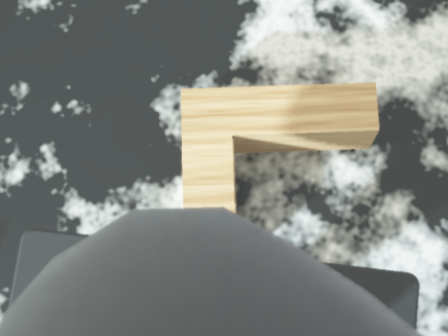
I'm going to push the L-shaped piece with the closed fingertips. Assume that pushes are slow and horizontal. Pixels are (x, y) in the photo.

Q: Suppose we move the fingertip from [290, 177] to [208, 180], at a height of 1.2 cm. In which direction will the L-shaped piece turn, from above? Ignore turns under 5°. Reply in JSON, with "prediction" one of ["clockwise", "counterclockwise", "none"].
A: {"prediction": "clockwise"}
